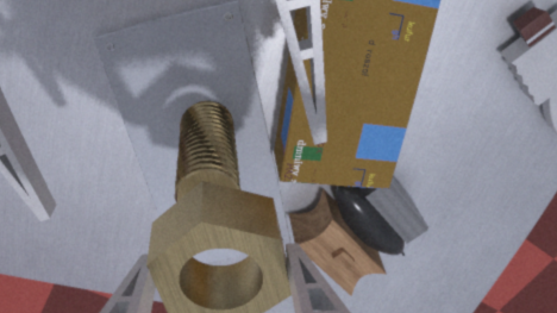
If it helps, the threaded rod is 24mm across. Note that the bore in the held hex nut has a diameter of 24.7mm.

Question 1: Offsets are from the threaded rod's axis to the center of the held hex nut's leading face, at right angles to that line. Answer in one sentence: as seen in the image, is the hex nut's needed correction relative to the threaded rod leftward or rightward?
Its needed correction is leftward.

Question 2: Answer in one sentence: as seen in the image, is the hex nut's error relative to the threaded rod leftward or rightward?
Its error is rightward.
